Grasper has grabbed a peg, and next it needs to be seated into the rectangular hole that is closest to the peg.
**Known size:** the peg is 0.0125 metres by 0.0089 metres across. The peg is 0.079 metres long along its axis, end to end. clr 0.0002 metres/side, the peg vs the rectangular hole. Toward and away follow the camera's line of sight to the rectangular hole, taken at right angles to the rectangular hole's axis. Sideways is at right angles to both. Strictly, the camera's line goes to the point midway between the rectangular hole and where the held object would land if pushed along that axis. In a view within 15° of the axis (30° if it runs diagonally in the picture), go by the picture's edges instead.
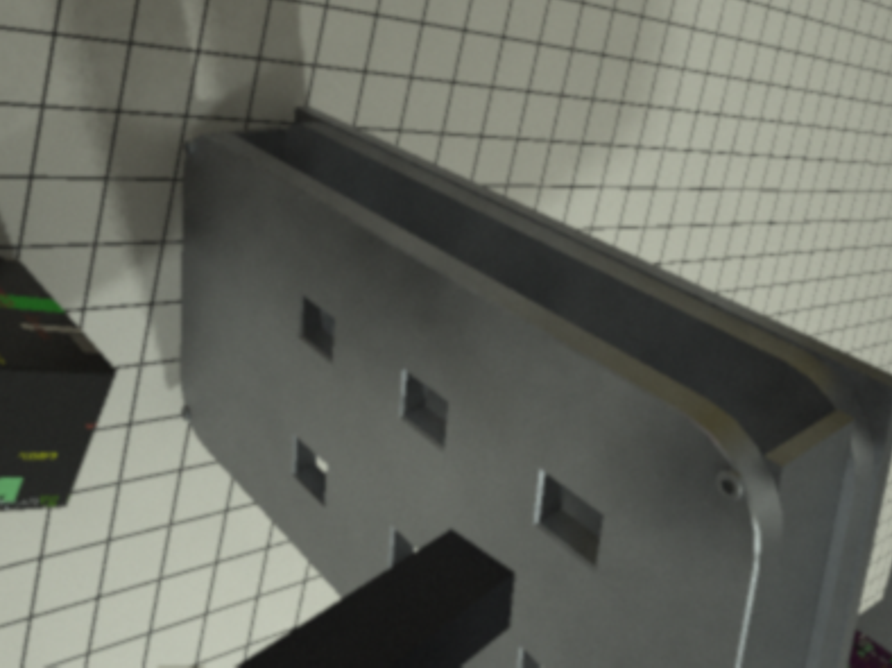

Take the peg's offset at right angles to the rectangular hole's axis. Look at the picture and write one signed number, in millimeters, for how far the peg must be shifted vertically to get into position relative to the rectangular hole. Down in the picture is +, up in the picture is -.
-0.9 mm

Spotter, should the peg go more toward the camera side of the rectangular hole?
No

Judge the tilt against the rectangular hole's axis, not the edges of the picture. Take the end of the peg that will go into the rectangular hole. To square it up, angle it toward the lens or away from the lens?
Toward the lens

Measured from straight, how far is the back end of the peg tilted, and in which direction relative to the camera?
4°, toward the camera

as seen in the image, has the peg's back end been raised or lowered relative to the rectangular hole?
it's been lowered.

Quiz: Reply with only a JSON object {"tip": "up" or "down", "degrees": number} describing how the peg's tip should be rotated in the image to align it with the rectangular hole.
{"tip": "down", "degrees": 5}

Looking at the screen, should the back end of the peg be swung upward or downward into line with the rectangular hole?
upward
